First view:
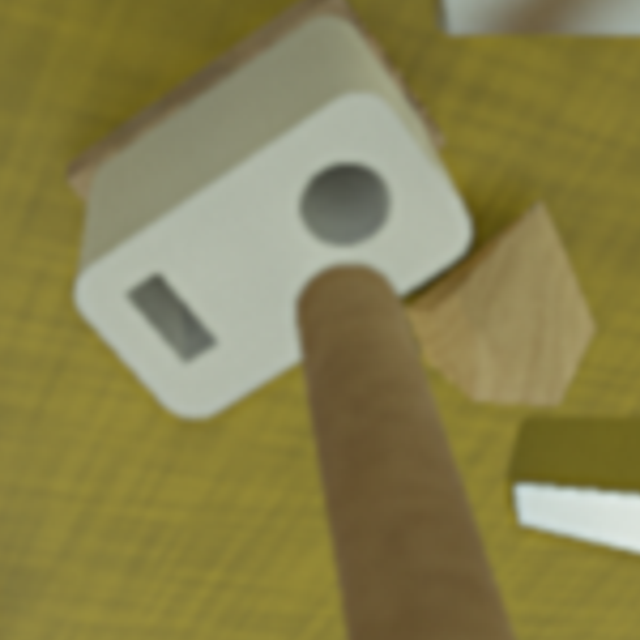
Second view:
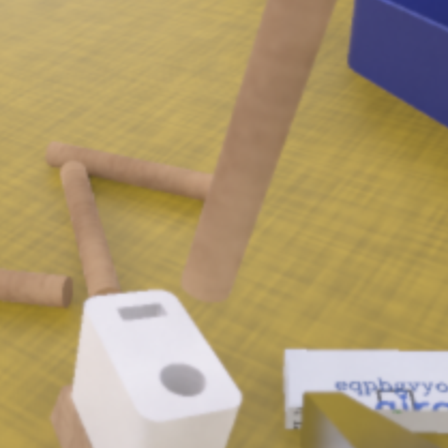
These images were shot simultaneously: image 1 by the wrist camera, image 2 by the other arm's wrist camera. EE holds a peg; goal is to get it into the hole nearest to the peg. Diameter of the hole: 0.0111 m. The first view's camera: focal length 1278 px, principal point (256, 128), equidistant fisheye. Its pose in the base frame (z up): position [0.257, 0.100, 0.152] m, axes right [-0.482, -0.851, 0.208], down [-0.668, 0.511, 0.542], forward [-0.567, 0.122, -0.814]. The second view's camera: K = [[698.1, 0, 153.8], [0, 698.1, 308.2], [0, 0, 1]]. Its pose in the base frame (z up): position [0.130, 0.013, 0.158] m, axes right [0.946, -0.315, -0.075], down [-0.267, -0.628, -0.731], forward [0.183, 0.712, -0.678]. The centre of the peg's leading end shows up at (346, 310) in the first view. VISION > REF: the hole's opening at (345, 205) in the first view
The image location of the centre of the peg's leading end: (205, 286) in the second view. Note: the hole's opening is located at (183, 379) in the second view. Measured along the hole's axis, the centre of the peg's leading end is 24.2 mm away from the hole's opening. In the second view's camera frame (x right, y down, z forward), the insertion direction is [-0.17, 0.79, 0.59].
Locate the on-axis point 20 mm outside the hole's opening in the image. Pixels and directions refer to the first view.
(369, 285)
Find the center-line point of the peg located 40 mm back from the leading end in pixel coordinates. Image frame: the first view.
(407, 549)
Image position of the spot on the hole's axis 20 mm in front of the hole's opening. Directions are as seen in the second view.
(201, 310)
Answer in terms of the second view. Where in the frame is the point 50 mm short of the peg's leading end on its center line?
(284, 51)
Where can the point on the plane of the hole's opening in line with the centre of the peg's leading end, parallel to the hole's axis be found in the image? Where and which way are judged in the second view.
(183, 370)
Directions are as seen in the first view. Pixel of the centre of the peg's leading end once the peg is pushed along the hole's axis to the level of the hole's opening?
(321, 210)
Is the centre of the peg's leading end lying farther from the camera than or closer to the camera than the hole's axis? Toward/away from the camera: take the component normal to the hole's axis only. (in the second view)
Farther
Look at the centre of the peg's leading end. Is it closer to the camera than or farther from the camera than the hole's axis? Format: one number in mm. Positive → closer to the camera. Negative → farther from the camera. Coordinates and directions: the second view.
-2.8
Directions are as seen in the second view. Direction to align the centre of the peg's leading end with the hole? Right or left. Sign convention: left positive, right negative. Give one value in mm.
-0.5
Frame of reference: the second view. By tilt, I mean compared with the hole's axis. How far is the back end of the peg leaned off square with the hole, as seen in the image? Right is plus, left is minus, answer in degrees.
3°
